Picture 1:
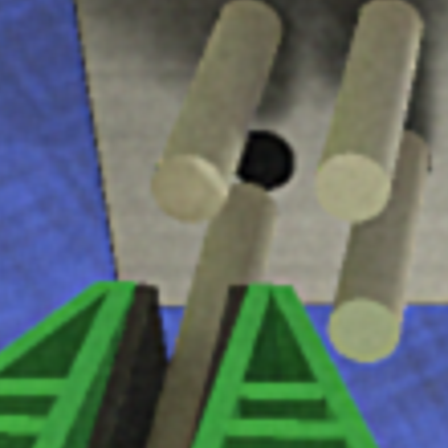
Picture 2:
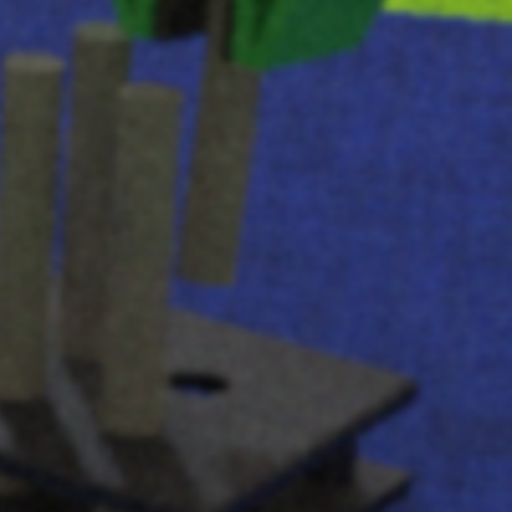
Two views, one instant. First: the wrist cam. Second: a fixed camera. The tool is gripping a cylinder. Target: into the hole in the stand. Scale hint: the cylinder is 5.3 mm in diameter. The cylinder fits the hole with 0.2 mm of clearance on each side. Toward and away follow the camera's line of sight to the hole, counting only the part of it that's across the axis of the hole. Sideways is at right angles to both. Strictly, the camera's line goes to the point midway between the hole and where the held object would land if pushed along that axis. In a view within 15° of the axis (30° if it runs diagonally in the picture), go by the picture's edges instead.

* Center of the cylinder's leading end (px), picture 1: (245,210)
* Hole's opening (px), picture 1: (262,160)
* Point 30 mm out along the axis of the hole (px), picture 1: (206,333)
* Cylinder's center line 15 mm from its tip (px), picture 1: (218,319)
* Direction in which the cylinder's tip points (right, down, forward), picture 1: [0.01, -0.65, 0.76]
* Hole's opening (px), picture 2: (197,382)
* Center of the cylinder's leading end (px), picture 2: (204,278)
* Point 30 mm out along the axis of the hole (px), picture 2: (219,58)
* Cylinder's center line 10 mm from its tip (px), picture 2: (219,167)
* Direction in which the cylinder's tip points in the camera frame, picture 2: [-0.11, 0.98, 0.14]
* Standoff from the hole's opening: 10 mm
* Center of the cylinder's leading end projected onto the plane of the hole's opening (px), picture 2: (197,383)
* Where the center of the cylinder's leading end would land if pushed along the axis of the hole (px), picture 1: (262,159)

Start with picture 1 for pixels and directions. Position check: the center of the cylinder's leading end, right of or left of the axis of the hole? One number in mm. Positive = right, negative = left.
0

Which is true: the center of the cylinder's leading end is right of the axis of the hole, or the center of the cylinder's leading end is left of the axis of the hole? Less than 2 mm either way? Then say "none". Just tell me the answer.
none

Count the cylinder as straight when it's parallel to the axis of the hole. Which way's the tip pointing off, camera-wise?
Toward the camera.

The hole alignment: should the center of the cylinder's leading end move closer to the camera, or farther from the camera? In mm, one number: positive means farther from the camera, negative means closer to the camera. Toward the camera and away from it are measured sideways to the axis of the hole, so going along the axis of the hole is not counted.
0
